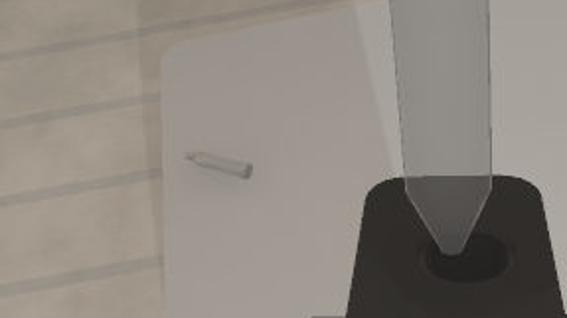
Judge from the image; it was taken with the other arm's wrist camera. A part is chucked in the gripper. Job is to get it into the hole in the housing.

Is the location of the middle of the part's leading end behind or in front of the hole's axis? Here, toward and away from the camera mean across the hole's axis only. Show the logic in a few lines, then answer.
Tip at [451, 248], hole at [466, 251]
Gap along the axis ≈ 0.8 mm
Pushed straight in, it lands at [451, 255]
Its miss has a component of 3.8 px toward the viewer
Scale that way ≈ 5.87 px/mm
Offset = 3.8 / 5.87 = 0.6 mm
So: In front
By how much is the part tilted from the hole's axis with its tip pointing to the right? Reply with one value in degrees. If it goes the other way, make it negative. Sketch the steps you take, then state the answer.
Tip at [451, 248]
20 mm back along its center line: [442, 59]
If it were straight, that would be at [448, 56]
The difference has a component of 6.2 px to the left
At about 11.72 px/mm, that's 6.2 / 11.72 = 0.5 mm
Its rear end leans asin(0.5 / 20) = 1° that way, so its tip points to the right
So: 1
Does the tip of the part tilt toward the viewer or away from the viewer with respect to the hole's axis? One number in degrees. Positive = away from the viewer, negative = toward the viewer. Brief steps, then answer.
If it were straight, the part would be seen about 55° from end-on
It's seen about 54° from end-on
Its rear end leans 55 - 54 = 1° toward the viewer, so its tip points away from the viewer
So: 1
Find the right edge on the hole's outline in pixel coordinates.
[511, 251]
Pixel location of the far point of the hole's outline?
[466, 227]
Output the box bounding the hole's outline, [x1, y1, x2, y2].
[422, 227, 511, 279]
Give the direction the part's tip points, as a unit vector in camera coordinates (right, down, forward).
[0.05, 0.85, 0.52]
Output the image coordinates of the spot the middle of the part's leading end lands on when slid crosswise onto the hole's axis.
[466, 245]
